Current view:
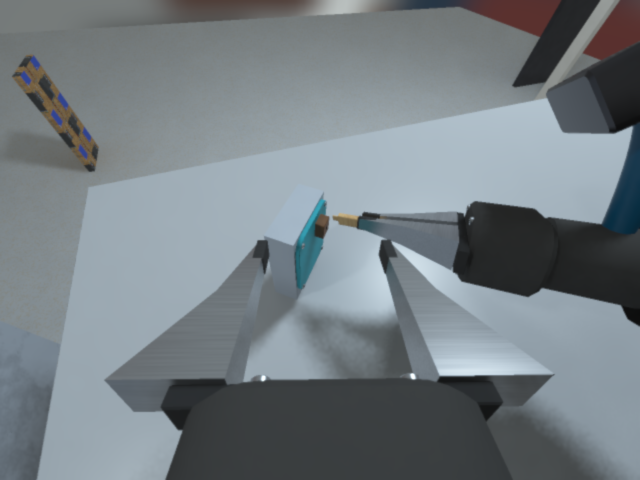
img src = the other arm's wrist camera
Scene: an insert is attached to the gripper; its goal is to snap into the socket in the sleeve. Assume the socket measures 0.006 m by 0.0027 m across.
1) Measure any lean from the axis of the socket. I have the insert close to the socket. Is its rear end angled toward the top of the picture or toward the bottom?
Top
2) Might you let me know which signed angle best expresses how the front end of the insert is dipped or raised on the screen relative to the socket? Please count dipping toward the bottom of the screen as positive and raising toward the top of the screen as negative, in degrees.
+6.3°
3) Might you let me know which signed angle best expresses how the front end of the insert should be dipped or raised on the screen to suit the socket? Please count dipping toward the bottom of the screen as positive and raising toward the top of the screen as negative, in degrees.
-6.3°
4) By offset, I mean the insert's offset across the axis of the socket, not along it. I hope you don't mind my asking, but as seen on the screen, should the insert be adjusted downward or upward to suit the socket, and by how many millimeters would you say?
Downward, 10 mm
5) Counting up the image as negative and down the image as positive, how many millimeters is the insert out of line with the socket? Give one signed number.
-10 mm
